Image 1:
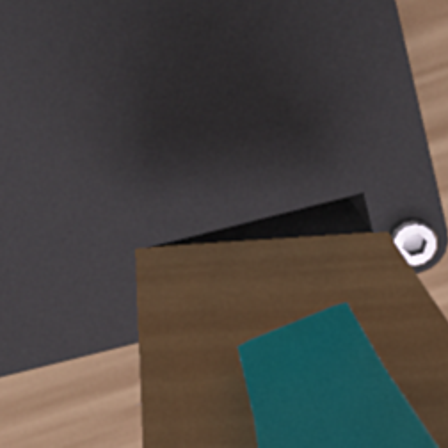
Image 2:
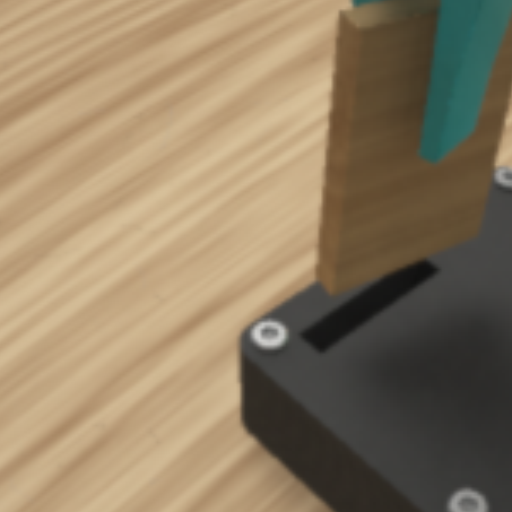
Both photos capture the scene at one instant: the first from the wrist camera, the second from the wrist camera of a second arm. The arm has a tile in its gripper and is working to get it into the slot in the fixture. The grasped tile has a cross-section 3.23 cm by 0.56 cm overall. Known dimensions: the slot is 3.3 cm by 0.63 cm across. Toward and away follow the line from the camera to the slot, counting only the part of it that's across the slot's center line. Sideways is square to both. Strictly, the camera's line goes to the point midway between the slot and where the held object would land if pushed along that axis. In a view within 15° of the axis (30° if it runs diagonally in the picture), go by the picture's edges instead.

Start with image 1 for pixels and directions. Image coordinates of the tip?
[261, 260]
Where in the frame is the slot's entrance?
[257, 240]
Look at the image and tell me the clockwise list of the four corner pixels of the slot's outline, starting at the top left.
[141, 248], [363, 192], [373, 232], [152, 288]
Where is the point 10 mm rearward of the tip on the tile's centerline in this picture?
[274, 296]
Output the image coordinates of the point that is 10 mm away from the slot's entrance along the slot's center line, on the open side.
[268, 270]
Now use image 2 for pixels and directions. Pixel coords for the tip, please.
[399, 255]
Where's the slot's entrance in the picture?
[372, 301]
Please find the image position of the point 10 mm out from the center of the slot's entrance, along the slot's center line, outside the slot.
[376, 264]
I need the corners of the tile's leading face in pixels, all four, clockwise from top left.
[315, 277], [459, 218], [477, 236], [332, 297]
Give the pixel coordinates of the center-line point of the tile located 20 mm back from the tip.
[413, 170]
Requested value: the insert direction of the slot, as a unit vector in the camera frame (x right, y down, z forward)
[-0.08, 0.55, 0.83]
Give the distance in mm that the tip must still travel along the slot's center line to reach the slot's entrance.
15.1 mm
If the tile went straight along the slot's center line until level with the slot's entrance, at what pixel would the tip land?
[390, 311]
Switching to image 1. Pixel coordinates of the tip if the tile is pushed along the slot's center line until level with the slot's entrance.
[244, 215]
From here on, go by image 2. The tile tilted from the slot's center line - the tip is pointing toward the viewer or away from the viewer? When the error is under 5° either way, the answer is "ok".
ok
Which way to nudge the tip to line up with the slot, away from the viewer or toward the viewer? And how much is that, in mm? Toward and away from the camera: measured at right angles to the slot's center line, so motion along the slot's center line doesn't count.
away, 2.0 mm
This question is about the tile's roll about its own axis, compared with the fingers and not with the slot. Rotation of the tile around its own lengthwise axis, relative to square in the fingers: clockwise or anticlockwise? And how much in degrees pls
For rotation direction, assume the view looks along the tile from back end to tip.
clockwise, 19°
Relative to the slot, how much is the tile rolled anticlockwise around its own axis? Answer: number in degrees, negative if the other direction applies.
-11
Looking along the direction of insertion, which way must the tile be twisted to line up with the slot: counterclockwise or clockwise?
counterclockwise
